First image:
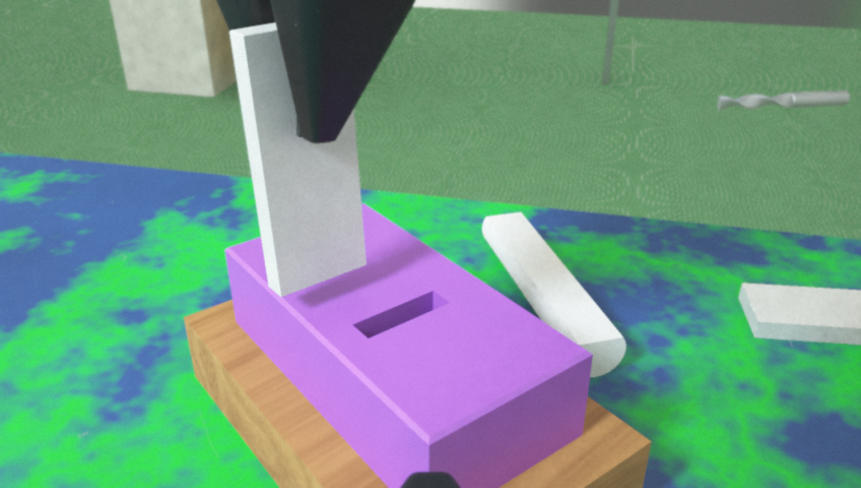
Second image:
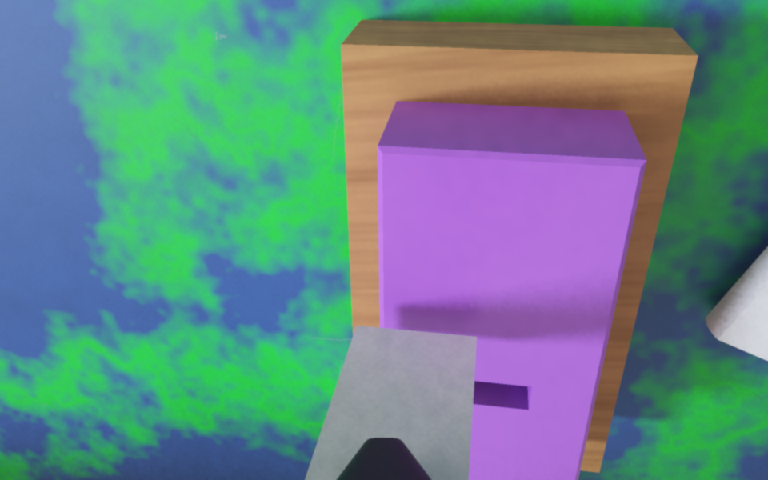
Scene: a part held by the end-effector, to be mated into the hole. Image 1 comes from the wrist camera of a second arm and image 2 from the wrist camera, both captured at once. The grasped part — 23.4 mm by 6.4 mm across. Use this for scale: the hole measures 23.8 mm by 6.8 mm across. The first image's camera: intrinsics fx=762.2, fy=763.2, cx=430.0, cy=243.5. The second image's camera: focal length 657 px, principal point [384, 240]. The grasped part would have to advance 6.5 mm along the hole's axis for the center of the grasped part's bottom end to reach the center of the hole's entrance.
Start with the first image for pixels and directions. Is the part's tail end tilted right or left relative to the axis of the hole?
left

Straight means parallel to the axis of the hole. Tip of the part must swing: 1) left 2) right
1

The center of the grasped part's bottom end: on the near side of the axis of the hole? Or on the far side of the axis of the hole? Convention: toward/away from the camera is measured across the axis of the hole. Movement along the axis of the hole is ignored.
far side

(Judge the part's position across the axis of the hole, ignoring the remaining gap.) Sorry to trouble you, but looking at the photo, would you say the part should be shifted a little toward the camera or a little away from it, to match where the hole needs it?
toward

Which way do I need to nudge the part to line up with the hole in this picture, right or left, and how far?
Right, 19.4 mm

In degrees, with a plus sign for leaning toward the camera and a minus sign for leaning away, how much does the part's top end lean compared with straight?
-3°

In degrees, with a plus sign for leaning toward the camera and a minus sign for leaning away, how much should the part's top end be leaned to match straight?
+3°
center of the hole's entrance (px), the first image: [402, 313]
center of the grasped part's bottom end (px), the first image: [318, 275]
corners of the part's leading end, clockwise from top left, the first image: [268, 286], [352, 256], [366, 265], [281, 297]
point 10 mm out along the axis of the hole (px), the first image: [401, 278]
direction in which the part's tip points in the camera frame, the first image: [0.03, 0.89, 0.46]
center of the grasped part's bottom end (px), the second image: [415, 343]
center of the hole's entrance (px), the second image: [474, 392]
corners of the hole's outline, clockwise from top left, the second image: [419, 375], [532, 386], [528, 410], [418, 398]
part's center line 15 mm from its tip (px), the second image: [405, 394]
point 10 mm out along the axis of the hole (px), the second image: [472, 427]
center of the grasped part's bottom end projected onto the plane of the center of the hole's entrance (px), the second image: [419, 323]
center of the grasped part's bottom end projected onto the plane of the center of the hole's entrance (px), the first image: [320, 298]

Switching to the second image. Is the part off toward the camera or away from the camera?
toward the camera

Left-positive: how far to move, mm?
-12.9 mm

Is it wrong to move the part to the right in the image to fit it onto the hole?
No
